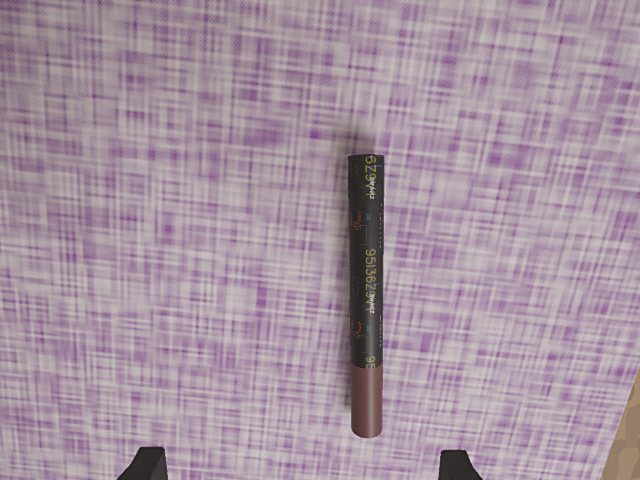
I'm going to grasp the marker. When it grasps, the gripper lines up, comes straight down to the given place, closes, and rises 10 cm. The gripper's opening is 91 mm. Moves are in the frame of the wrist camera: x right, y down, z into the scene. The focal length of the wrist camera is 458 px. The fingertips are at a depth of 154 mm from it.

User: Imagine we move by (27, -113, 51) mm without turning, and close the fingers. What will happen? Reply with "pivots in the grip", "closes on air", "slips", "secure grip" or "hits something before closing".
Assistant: secure grip

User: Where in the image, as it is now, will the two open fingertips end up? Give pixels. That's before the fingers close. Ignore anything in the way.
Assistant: (266, 160) and (469, 161)

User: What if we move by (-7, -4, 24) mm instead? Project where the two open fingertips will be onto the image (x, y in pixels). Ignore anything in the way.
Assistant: (169, 428) and (404, 430)

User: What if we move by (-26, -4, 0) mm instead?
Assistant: (89, 456) and (359, 459)

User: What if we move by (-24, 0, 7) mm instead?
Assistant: (104, 459) and (363, 462)

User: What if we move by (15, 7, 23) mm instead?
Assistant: (227, 457) and (463, 460)

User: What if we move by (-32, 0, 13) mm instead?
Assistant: (92, 451) and (340, 453)
